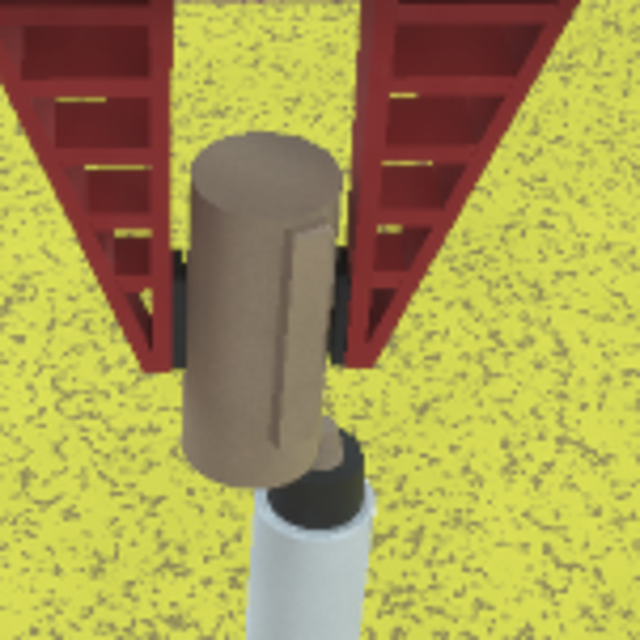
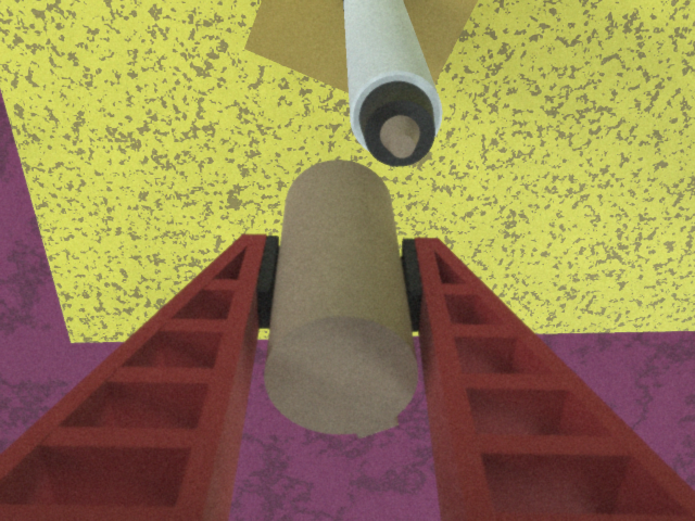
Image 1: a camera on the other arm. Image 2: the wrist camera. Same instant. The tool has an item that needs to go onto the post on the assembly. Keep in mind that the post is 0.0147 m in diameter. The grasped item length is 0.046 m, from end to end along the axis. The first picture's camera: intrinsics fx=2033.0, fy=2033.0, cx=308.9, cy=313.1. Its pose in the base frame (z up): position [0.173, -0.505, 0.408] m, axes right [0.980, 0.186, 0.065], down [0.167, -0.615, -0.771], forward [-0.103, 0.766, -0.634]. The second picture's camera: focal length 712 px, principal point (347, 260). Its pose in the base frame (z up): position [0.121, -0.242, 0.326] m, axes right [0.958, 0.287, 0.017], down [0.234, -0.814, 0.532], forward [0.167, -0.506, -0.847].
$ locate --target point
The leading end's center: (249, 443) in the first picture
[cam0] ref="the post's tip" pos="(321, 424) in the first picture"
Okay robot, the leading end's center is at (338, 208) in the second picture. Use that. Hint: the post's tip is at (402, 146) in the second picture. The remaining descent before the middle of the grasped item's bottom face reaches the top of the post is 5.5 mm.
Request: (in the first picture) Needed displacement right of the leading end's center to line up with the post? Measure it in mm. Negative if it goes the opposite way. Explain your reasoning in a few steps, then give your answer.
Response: Leading end at (249, 443), post at (321, 424)
Gap along the axis ≈ 5.5 mm
Pushed straight on, it lands at (248, 472)
Its miss has a component of 69.8 px left
Scale that way ≈ 6.95 px/mm
Offset = 69.8 / 6.95 = 10.0 mm
Answer: +10.0
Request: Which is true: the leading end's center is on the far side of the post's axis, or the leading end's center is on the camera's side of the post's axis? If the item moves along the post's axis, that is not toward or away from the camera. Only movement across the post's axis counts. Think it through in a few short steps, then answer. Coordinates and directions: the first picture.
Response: The first picture: leading end at (249, 443), post at (321, 424)
The second picture: leading end at (338, 208), post at (402, 146)
Let g be the gap along the axis, d the offset away from the first picture's camera, and s the offset to the right in the first picture
s ≈ -10.1 mm
In the first picture it looks -3.6 mm out along the axis: 0.74 g + 0.67 d + 0.02 s = -3.6
In the second picture it looks 8.3 mm out along the axis: 0.4 g - 0.85 d + 0.34 s = 8.3
Solving: g = 5.5 mm, d = -11.2 mm
Answer: camera's side
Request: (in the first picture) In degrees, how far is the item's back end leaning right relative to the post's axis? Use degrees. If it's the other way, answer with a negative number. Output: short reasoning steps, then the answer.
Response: Leading end at (249, 443)
30 mm back along its center line: (260, 274)
If it were straight, that would be at (260, 276)
The difference has a component of 0.0 px left
At about 7.65 px/mm, that's 0.0 / 7.65 = 0.0 mm
Its back end leans asin(0.0 / 30) = 0° that way
Answer: 0
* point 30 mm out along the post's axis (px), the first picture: (336, 263)
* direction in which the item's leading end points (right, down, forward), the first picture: [-0.07, 0.78, 0.63]
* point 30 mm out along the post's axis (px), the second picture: (419, 229)
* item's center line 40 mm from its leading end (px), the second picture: (340, 348)
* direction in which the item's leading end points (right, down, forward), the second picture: [-0.02, -0.52, 0.85]
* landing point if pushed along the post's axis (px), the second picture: (338, 194)
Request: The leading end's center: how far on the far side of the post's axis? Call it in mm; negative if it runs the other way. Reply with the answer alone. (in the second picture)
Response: +8.2
